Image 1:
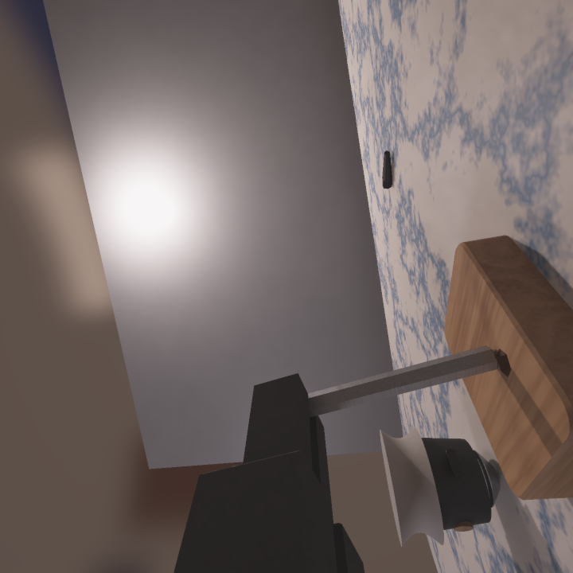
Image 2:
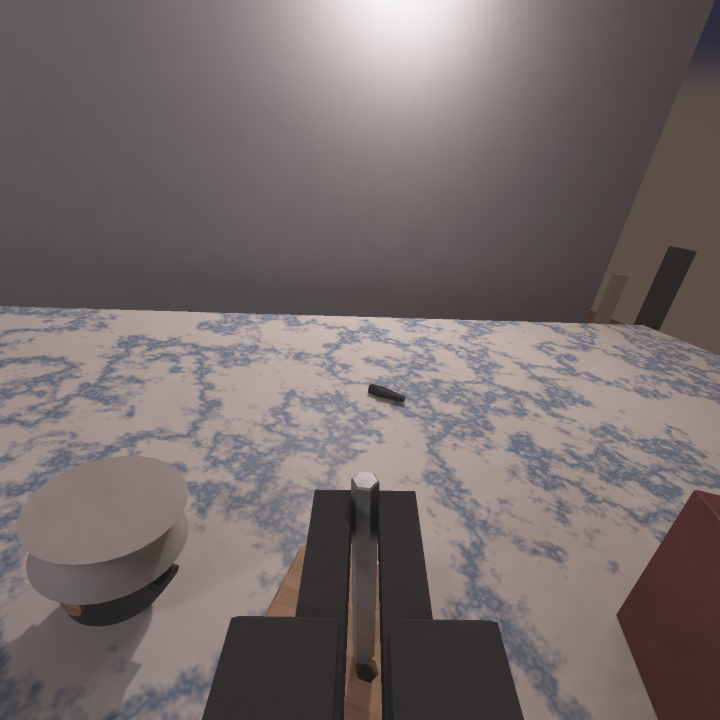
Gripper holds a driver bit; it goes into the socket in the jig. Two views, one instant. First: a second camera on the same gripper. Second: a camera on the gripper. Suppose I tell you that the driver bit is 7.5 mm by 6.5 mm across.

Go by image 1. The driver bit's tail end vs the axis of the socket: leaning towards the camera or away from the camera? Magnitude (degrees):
away, 4 degrees
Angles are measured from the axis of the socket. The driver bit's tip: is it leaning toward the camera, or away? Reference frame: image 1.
toward
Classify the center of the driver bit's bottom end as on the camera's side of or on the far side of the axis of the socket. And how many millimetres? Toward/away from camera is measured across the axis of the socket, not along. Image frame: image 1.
far side, 4.0 mm
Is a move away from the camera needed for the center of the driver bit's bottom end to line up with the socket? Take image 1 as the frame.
no
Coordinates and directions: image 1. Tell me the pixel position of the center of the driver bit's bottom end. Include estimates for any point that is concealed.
(493, 356)
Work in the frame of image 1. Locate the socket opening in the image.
(503, 362)
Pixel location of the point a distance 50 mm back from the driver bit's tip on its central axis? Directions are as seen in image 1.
(336, 398)
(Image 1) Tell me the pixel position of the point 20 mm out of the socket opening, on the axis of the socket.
(432, 370)
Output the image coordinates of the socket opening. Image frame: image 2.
(366, 669)
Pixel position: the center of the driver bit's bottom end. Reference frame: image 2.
(363, 654)
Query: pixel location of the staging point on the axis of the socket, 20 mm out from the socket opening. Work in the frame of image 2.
(377, 631)
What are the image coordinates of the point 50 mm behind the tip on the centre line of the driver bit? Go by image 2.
(364, 556)
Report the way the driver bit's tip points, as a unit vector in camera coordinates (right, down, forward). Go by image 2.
[0.00, 0.89, 0.46]
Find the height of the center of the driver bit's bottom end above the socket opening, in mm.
0.8 mm
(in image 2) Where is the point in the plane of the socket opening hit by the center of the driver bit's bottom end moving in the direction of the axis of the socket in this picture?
(363, 655)
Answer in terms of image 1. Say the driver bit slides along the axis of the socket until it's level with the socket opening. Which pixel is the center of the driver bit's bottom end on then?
(495, 356)
